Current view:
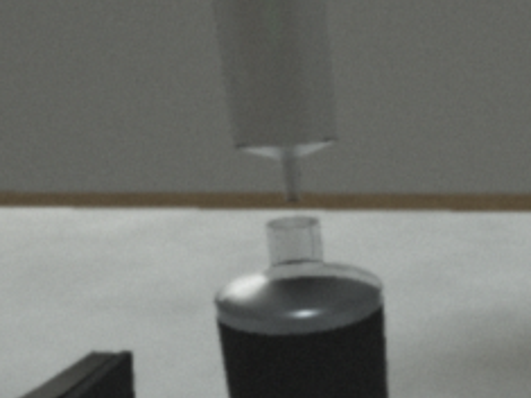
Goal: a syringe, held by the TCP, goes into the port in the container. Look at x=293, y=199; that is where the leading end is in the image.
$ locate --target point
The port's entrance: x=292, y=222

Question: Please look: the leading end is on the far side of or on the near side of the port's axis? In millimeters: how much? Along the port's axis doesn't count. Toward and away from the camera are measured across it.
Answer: Unclear from this view: somewhere between 9.0 mm to the near side and 1.0 mm to the far side. I'd look again from closer, or from another side.

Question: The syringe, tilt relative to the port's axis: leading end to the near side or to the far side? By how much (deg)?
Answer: near side, 4°

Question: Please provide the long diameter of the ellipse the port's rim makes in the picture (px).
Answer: 37 px

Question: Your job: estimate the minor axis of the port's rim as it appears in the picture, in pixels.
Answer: 8 px

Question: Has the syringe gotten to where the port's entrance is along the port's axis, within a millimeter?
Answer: no

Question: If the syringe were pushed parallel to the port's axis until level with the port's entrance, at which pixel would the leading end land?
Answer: x=296, y=230

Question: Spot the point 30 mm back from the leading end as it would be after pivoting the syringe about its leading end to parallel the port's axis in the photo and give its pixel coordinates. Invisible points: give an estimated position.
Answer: x=278, y=49
